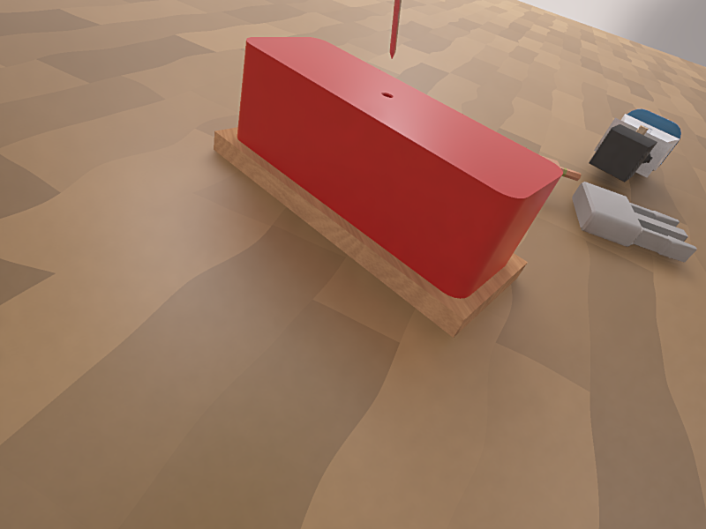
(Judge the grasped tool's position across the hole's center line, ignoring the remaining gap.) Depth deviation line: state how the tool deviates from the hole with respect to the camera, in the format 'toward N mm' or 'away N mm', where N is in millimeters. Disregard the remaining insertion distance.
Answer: away 2.0 mm

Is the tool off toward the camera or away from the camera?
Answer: away from the camera

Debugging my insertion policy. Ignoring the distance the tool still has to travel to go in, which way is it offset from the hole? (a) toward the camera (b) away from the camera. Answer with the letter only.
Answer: b

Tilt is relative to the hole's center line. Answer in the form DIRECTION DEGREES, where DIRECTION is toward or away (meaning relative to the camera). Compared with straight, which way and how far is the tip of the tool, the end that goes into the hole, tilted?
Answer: away 31.6

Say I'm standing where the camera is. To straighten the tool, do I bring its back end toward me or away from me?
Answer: Away

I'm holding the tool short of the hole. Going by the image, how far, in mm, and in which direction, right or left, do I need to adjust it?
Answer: 1.8 mm, right

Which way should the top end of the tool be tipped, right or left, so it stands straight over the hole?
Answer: It should be tipped right.
